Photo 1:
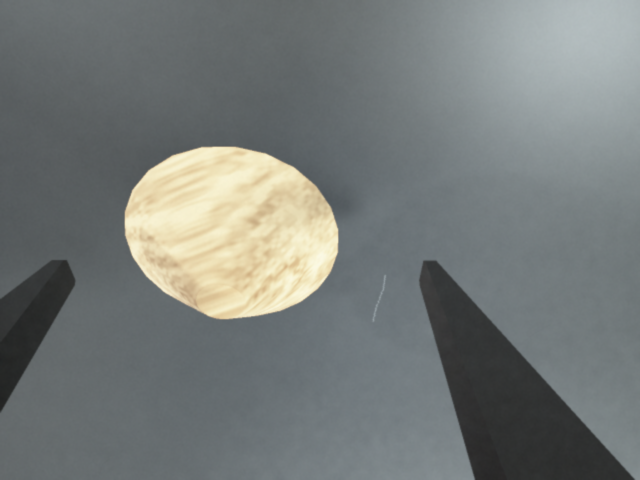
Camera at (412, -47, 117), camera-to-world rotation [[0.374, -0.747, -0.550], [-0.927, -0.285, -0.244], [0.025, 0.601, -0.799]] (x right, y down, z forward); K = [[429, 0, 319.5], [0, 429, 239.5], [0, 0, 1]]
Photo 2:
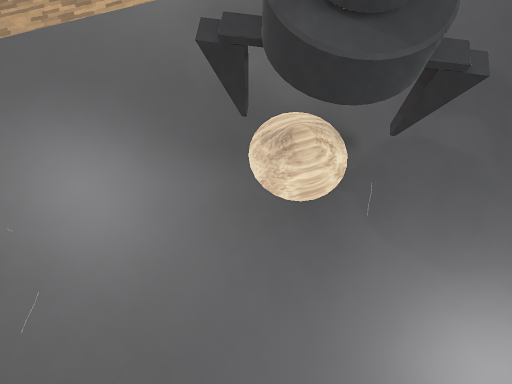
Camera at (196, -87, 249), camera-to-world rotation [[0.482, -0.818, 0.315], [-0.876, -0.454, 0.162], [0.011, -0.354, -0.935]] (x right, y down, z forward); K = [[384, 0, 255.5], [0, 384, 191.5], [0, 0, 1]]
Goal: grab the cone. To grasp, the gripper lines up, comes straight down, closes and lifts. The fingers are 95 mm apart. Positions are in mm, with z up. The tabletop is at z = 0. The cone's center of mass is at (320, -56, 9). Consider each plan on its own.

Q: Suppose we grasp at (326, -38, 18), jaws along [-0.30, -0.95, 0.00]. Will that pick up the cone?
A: No

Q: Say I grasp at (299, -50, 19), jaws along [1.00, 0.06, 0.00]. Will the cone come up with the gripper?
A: No.
